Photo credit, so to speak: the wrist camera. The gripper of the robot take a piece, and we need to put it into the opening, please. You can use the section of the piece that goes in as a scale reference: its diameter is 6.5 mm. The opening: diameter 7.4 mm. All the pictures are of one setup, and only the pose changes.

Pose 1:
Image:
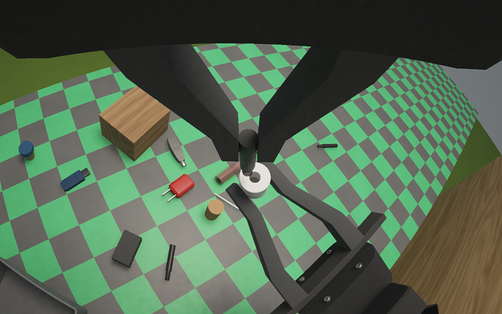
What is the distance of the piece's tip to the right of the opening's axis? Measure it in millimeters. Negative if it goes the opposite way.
-4.9
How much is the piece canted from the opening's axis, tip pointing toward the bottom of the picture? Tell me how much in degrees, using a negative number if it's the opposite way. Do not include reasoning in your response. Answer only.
0
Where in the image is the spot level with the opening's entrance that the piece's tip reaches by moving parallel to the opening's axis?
(247,175)
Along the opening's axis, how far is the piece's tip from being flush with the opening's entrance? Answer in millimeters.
Hard to tell from nearly end-on: about 0 to 19 mm. A side view would settle it.

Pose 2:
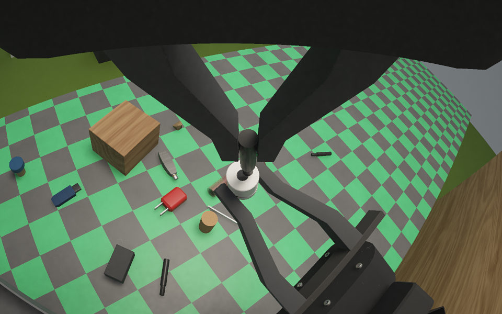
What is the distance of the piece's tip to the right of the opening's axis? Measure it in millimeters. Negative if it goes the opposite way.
3.2
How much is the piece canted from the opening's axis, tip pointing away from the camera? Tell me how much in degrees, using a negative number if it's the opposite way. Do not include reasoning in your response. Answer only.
4
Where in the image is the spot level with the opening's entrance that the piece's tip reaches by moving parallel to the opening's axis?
(247,172)
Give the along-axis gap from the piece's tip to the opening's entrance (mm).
2.4 mm

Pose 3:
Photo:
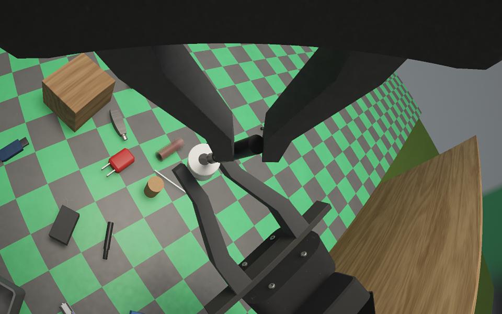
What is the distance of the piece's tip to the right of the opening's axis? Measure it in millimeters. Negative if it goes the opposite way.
3.7
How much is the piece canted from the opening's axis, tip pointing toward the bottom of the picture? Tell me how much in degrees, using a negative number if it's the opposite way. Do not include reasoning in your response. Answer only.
-5
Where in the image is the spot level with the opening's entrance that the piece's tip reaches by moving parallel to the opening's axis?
(210,160)
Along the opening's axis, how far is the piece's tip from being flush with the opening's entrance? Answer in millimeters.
Hard to tell from nearly end-on: about 0 to 14 mm. A side view would settle it.

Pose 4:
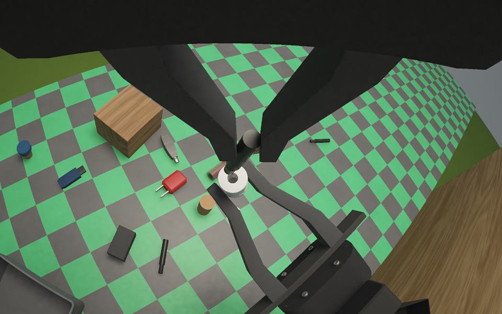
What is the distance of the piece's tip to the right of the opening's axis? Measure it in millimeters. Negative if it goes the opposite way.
-1.2
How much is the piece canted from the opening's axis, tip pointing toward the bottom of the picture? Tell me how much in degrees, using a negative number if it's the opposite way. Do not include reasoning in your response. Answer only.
1
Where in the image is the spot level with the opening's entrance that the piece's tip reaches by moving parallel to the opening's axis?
(230,177)
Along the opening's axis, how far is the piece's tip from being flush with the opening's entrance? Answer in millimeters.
Hard to tell from nearly end-on: about 10 to 30 mm. A side view would settle it.

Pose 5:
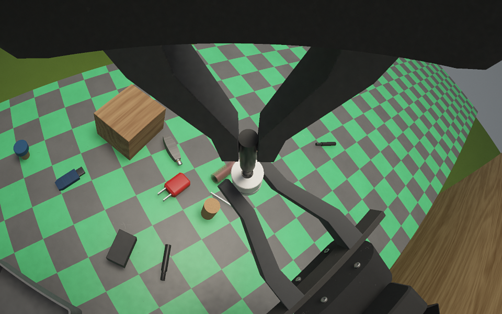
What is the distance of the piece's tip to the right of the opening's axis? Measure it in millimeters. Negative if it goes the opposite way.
0.0
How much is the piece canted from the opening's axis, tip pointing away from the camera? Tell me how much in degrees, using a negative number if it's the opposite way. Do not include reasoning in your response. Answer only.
0
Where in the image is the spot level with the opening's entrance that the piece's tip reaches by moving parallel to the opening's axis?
(247,172)
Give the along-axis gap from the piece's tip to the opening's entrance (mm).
2.9 mm

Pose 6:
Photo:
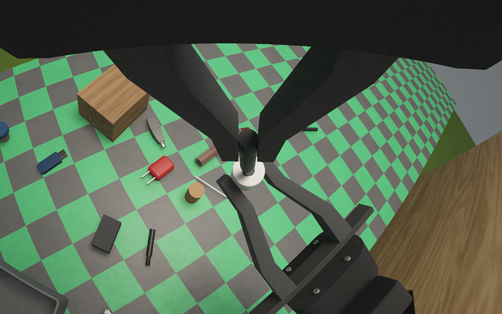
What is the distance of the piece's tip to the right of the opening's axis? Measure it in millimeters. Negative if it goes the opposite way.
-1.2
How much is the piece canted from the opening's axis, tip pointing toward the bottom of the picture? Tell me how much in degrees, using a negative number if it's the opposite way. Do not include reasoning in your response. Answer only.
5
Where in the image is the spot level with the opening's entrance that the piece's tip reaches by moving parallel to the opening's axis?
(246,172)
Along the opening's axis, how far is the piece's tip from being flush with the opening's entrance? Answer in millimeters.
Hard to tell from nearly end-on: about 0 to 11 mm. A side view would settle it.

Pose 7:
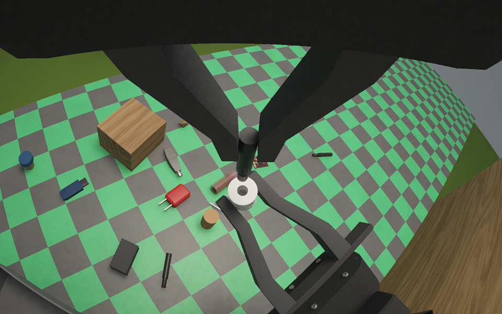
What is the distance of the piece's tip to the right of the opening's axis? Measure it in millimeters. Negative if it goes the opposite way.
0.1
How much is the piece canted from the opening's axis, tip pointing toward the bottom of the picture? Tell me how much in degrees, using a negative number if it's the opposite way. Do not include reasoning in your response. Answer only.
4
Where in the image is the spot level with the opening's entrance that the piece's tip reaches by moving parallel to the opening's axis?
(242,185)
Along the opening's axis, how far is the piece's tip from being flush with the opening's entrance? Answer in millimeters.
Hard to tell from nearly end-on: about 11 to 31 mm. A side view would settle it.

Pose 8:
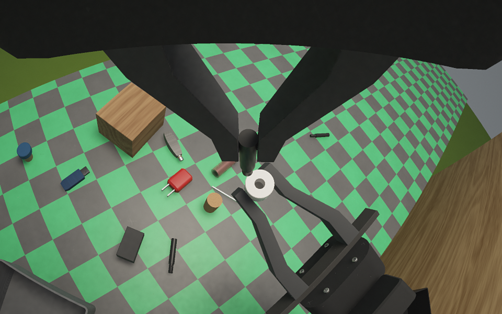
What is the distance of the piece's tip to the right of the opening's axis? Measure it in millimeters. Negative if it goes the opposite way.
-9.4
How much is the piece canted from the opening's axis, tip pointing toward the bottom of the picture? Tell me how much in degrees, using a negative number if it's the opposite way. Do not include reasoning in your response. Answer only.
4
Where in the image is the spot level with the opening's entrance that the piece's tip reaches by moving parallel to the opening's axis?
(246,178)
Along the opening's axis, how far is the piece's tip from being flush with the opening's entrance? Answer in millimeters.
Hard to tell from nearly end-on: about 14 to 34 mm. A side view would settle it.
